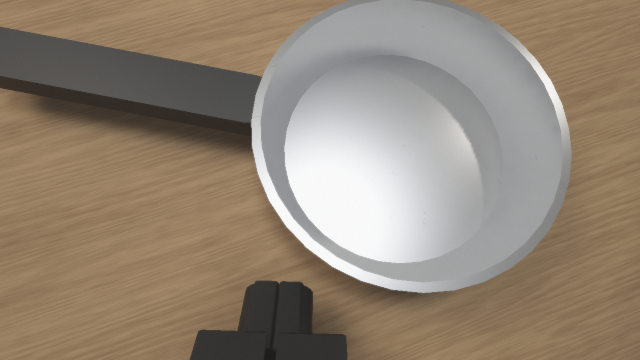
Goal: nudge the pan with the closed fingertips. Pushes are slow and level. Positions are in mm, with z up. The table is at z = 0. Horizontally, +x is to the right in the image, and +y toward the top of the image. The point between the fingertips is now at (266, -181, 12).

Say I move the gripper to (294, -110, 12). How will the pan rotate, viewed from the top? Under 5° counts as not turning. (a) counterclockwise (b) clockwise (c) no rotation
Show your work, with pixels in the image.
The push goes from (279, 298) to (347, 134).
In the image, it goes mostly up.
The center of mass is at (373, 139).
The push's line passes left of the center of mass.
Pushing up, left of the center of mass, turns it clockwise.
Answer: b
